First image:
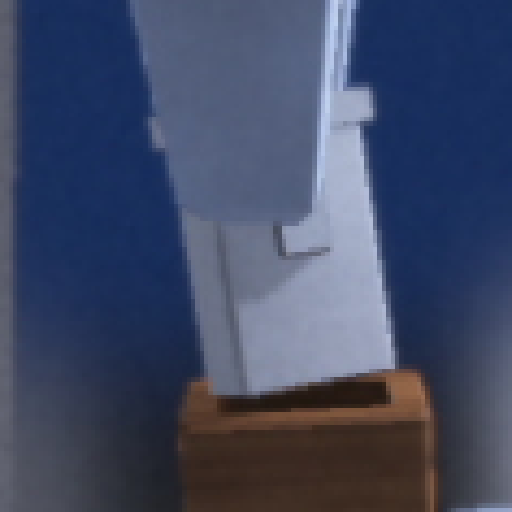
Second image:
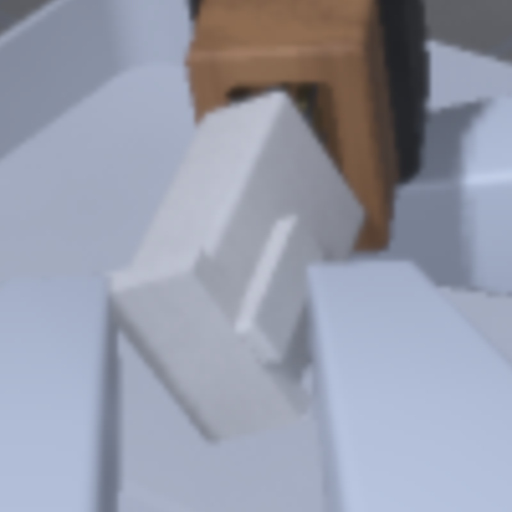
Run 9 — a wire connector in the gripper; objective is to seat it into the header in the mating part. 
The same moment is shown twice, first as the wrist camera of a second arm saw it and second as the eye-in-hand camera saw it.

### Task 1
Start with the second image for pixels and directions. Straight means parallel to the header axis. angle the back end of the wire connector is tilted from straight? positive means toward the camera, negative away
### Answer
-8.3°
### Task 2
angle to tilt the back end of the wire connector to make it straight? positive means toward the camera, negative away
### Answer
+8.3°
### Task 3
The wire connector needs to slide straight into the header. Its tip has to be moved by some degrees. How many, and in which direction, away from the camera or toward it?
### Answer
8.3 degrees, away from the camera.
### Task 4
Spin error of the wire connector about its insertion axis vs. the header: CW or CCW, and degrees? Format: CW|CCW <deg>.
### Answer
CCW 22.7
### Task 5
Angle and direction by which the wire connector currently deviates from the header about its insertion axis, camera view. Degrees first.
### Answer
22.7° counterclockwise
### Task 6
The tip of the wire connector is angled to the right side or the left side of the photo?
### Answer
It is angled to the right side.
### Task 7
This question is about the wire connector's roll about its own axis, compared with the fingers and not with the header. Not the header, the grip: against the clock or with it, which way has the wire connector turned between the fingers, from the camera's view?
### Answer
against
